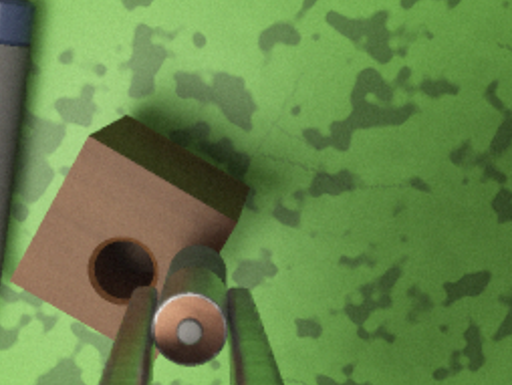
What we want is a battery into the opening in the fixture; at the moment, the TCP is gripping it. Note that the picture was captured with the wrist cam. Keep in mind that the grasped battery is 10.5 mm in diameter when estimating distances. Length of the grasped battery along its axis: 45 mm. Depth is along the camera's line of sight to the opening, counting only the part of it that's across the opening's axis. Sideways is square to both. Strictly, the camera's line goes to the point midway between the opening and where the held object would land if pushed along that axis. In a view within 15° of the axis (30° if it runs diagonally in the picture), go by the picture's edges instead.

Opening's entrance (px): (123, 271)
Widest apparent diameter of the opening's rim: 61 px
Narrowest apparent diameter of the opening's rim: 57 px

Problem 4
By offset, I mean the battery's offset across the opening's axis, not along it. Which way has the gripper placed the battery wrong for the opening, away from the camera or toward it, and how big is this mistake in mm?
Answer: Toward the camera, 8 mm.
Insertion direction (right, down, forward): [0.06, -0.24, 0.97]

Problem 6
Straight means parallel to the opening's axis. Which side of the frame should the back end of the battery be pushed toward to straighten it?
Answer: Left

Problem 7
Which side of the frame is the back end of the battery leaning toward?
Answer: Right
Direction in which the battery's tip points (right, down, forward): [-0.03, -0.16, 0.99]
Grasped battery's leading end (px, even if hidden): (197, 273)

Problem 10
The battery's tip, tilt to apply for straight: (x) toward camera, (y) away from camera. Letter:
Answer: x

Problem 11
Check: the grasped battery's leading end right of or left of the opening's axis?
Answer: Right
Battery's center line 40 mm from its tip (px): (190, 323)
